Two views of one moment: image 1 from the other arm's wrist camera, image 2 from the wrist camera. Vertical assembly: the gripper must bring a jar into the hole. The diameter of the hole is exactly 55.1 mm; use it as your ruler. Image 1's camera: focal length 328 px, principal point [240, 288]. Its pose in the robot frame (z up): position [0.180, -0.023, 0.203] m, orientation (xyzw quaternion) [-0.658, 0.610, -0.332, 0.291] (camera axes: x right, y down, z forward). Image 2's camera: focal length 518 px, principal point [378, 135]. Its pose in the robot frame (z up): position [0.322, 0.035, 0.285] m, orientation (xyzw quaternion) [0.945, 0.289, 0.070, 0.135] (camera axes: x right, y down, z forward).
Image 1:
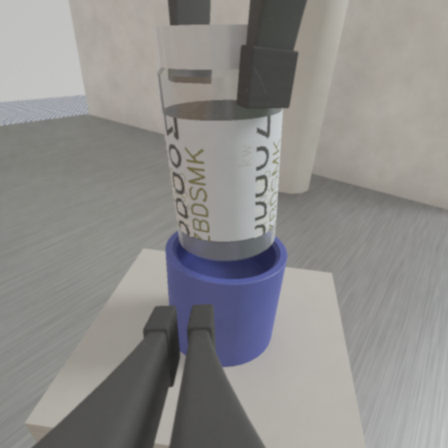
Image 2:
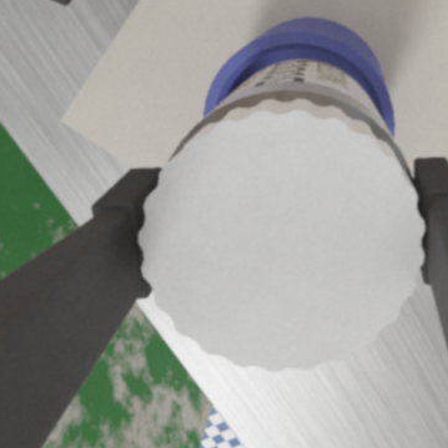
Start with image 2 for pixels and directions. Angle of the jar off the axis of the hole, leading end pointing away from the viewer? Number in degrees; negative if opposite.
5
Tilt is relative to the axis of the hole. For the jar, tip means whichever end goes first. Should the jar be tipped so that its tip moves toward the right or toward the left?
Its tip should move toward the right.
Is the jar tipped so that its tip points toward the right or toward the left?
Its tip points toward the left.
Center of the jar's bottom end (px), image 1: [227, 237]
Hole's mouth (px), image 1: [227, 247]
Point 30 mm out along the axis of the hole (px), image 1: [230, 194]
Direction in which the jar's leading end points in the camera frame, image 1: [0.01, 0.79, 0.61]
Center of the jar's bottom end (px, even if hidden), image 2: [303, 134]
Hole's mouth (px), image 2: [300, 128]
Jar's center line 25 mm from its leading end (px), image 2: [300, 152]
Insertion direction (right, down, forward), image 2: [-0.05, -0.30, 0.95]
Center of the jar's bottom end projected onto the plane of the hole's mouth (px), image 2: [304, 129]
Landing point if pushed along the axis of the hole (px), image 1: [226, 245]
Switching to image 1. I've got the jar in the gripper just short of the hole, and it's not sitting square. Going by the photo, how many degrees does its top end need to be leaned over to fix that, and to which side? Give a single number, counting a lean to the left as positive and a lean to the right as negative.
-5°
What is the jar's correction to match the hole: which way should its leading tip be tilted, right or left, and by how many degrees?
Left, 5 degrees
